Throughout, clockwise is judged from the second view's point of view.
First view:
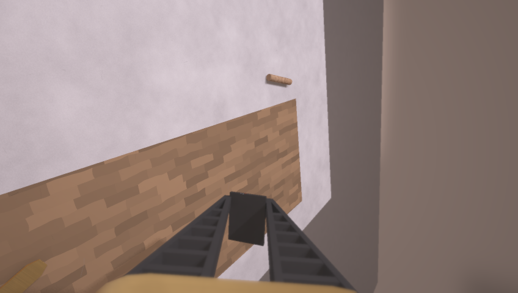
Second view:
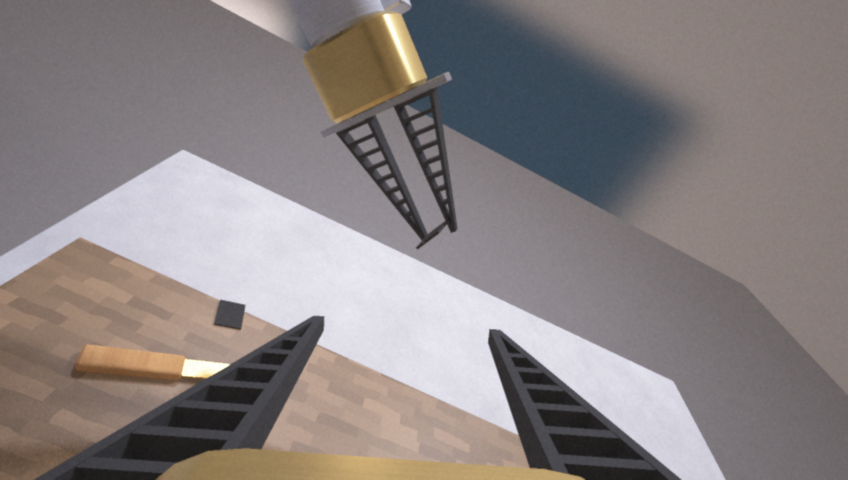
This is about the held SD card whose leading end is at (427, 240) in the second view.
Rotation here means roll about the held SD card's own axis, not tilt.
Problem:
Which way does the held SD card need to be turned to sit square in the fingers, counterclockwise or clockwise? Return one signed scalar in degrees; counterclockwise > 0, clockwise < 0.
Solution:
-18.3
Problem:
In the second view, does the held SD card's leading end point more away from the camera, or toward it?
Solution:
Toward
